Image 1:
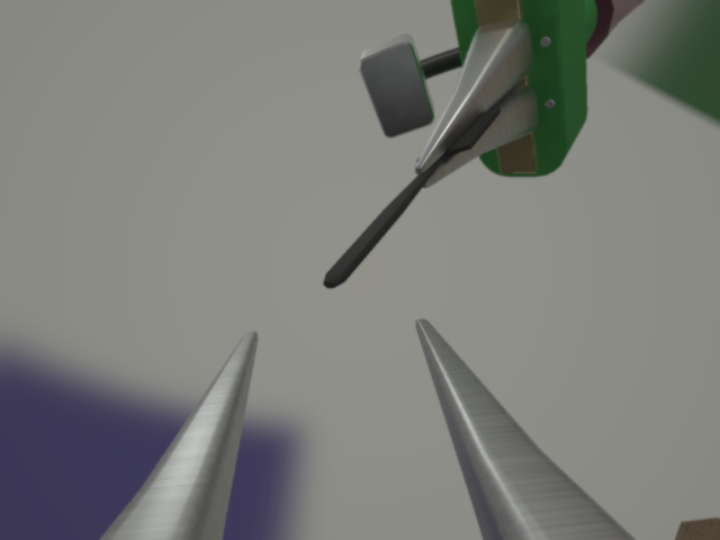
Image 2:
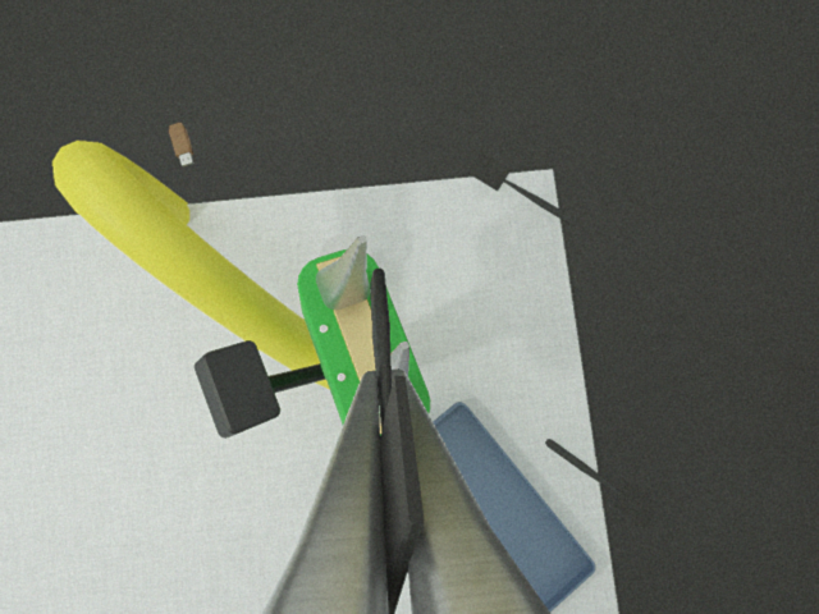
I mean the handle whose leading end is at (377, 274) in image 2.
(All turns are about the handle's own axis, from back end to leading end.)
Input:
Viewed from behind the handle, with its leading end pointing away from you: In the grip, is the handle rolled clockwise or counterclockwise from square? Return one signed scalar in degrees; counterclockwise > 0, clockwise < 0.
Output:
-14

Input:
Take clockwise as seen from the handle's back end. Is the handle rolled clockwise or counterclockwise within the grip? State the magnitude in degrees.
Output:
Clockwise, 14 degrees

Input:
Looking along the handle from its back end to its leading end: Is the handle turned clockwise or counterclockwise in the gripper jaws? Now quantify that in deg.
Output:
Clockwise, 14 degrees
